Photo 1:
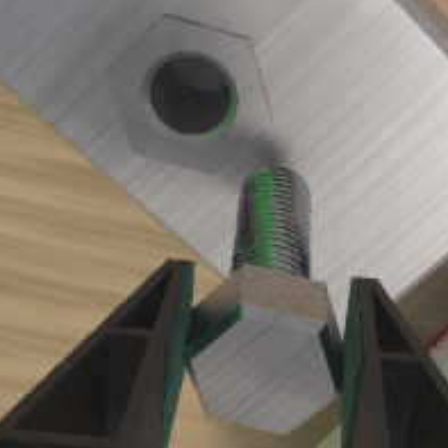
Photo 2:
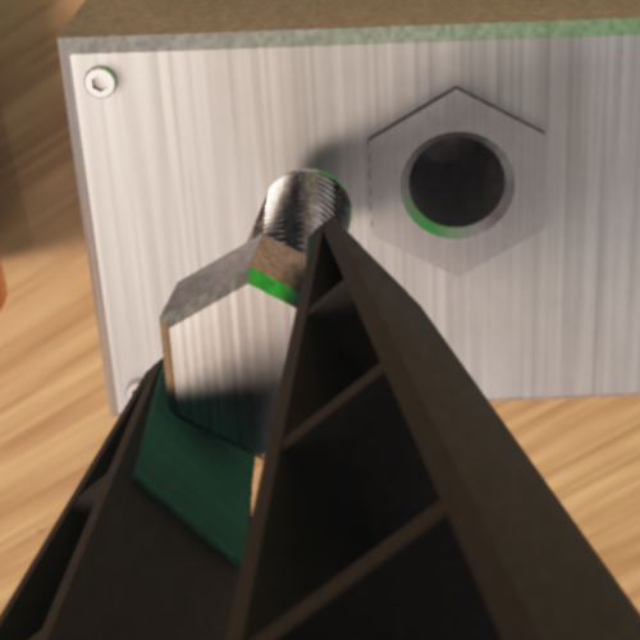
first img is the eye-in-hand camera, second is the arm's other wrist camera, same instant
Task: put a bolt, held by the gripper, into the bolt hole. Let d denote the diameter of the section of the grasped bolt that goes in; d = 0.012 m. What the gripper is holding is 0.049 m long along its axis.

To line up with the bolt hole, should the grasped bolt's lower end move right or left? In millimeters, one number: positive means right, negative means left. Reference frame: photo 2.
+20.3
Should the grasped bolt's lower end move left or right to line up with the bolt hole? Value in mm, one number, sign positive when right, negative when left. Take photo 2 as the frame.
+20.3
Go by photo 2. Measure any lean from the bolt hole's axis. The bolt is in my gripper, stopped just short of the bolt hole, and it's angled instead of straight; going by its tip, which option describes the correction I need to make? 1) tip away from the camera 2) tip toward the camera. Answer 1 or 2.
2
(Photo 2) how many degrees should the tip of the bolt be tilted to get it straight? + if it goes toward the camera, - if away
+4°
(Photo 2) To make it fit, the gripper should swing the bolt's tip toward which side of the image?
Left
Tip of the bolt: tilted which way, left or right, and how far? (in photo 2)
4° to the right
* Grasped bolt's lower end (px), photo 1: (276, 196)
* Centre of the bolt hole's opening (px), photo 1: (189, 98)
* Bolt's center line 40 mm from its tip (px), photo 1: (266, 334)
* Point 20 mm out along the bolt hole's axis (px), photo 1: (174, 137)
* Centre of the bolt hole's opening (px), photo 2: (457, 186)
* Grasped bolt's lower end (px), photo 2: (308, 208)
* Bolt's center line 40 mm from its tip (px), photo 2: (267, 332)
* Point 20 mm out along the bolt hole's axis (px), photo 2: (468, 244)
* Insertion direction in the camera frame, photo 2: [-0.03, -0.43, 0.90]
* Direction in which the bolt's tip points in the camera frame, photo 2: [0.05, -0.38, 0.93]
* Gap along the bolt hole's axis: 6.6 mm
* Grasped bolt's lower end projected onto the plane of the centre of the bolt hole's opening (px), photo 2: (310, 190)
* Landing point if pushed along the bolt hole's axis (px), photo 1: (277, 182)
